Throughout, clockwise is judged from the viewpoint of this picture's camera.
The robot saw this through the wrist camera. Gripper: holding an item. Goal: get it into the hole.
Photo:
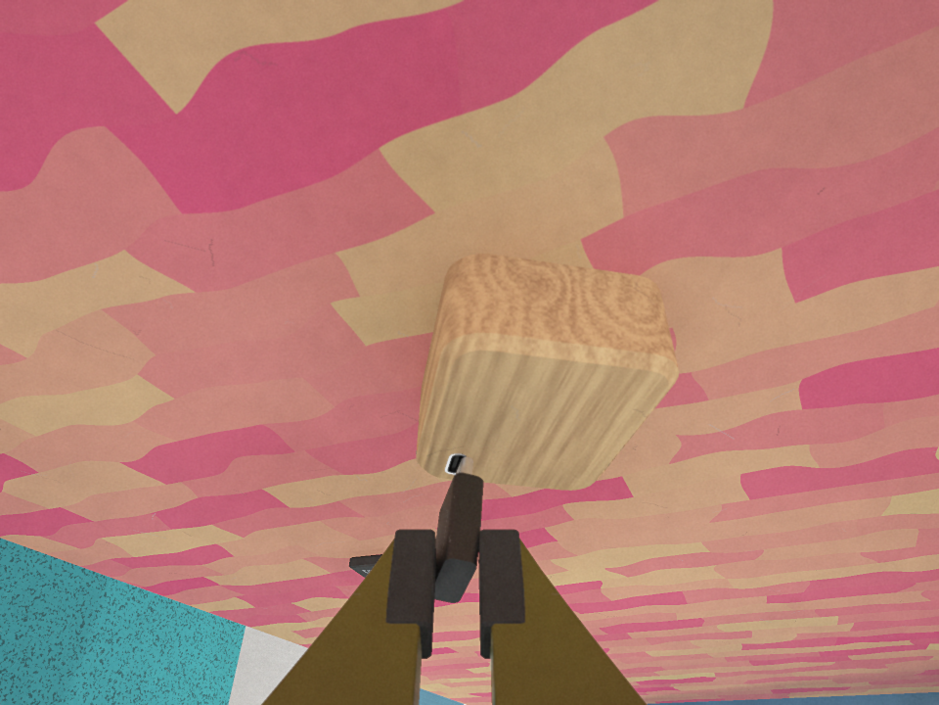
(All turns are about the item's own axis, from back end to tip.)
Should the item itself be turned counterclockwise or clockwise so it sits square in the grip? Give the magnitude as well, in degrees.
counterclockwise, 15.3 degrees

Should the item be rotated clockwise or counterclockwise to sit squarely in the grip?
counterclockwise
